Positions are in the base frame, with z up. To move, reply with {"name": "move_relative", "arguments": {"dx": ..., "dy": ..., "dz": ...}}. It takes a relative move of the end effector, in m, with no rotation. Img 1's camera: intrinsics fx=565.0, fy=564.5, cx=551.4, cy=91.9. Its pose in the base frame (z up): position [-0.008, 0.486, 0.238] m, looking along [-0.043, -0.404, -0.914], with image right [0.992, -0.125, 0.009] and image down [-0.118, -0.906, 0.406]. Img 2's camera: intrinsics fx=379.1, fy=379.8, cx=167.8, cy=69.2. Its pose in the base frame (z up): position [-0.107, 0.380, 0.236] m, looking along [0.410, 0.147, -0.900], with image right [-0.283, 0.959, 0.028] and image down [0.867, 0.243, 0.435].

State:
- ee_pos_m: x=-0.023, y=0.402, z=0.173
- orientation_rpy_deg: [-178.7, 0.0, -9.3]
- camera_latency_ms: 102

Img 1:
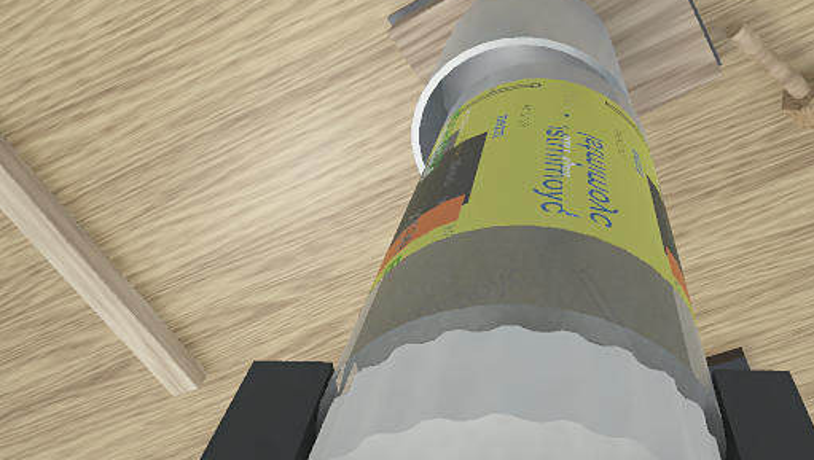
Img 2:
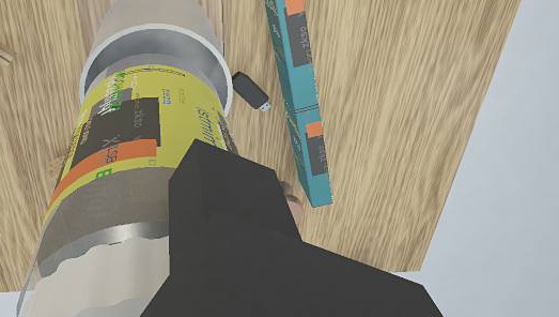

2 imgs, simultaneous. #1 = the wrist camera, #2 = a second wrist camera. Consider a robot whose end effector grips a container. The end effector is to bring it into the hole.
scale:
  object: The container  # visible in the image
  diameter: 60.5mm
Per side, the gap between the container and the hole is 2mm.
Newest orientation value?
[-178.7, 0.0, -9.3]
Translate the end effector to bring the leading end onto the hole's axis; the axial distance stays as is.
{"name": "move_relative", "arguments": {"dx": -0.006, "dy": 0.000, "dz": 0.000}}
